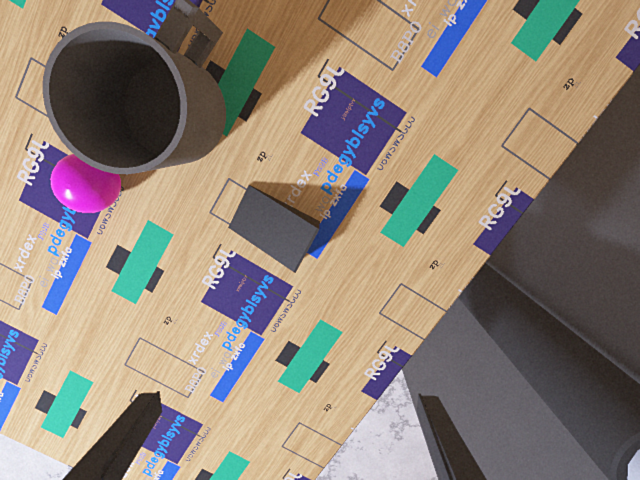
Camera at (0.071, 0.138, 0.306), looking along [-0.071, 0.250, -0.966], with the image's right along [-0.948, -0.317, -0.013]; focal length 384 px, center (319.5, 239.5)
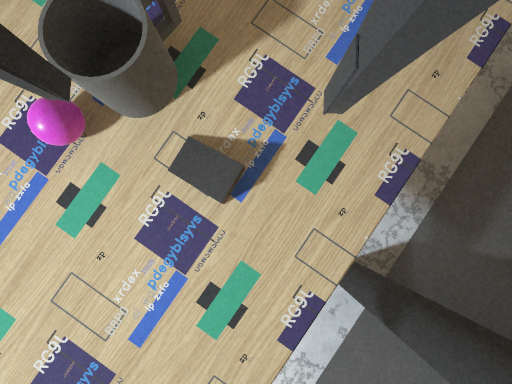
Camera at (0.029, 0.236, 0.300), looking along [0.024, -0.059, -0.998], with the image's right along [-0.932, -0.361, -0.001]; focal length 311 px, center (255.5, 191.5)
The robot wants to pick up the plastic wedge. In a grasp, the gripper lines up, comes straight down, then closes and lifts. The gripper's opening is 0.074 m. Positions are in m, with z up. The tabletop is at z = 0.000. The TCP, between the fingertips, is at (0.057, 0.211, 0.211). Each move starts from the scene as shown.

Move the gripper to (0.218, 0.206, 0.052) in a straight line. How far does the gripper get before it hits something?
About 0.204 m

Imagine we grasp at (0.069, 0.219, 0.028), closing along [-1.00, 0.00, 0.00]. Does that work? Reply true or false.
false

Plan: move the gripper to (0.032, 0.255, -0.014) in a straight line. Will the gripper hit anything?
Yes.
